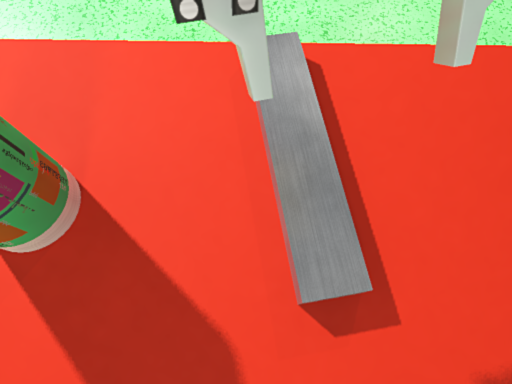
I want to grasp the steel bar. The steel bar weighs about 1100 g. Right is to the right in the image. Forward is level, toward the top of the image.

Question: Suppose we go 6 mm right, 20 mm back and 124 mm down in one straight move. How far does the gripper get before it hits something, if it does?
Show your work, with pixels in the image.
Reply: Path of the gripper's tip: [358, 79] to [314, 232]
Height above the table: 115 mm to -10 mm
After 113 mm, a finger hits the table at [267, 229].
Answer: About 113 mm
